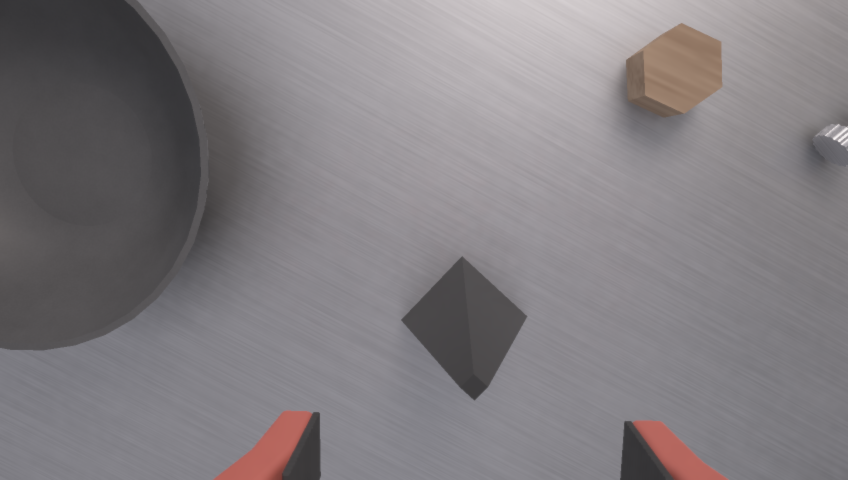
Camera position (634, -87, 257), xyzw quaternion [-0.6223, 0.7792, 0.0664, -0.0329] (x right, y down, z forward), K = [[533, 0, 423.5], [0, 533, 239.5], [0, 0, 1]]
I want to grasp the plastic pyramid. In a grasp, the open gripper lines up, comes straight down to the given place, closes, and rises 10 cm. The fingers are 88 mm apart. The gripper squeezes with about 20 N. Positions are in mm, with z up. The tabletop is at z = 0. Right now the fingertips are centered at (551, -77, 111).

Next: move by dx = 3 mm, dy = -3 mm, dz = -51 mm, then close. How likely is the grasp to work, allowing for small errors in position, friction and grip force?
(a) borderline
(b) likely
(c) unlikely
b

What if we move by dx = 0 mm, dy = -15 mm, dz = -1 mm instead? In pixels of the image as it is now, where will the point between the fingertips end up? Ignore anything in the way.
(519, 436)

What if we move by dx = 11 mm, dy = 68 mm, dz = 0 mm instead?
(239, 457)

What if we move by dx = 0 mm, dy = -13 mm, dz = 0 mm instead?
(513, 440)
